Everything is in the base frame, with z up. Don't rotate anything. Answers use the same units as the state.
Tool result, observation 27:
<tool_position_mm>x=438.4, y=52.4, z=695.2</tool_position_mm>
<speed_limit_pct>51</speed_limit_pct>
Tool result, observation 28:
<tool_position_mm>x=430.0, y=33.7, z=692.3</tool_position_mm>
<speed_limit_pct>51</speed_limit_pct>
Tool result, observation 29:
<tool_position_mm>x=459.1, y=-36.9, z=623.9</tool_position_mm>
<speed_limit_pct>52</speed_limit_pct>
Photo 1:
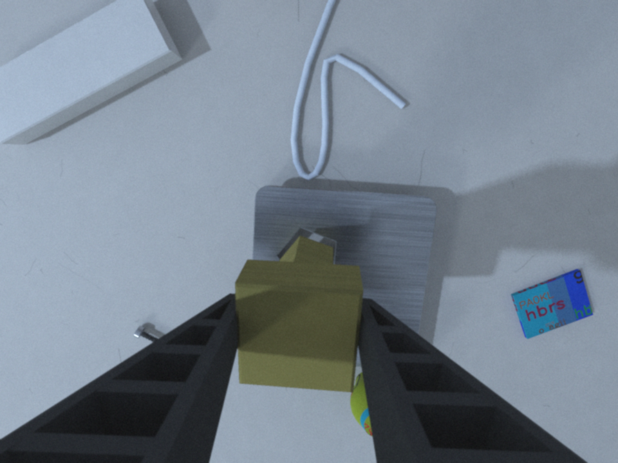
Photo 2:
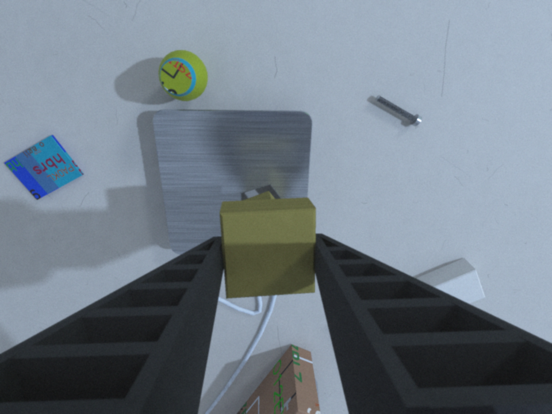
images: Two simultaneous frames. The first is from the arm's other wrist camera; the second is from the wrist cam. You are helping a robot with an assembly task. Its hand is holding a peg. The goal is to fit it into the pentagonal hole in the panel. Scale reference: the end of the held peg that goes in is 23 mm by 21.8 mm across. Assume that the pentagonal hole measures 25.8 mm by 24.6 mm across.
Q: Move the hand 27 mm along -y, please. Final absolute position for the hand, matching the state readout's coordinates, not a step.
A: x=459.1, y=-63.9, z=623.9
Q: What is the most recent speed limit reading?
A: 52%
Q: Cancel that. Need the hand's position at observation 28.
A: x=430.0, y=33.7, z=692.3
